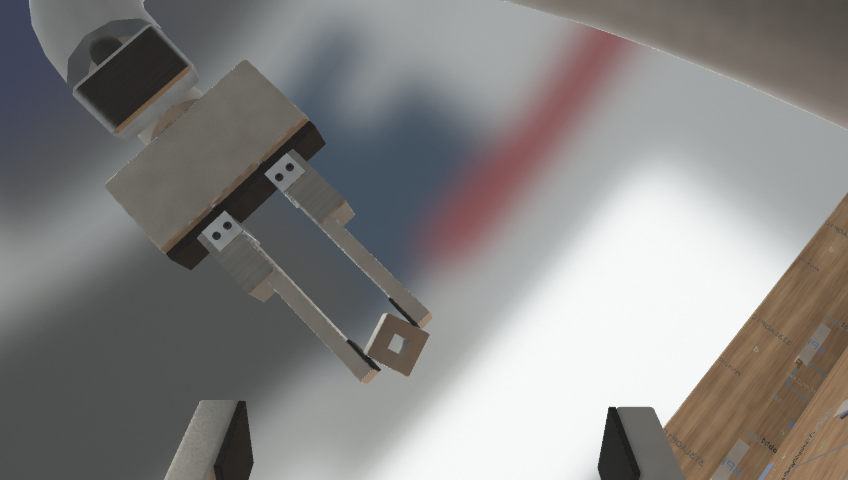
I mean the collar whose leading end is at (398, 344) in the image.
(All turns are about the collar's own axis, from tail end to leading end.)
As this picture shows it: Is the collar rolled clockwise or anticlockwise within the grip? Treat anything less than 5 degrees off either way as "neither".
anticlockwise
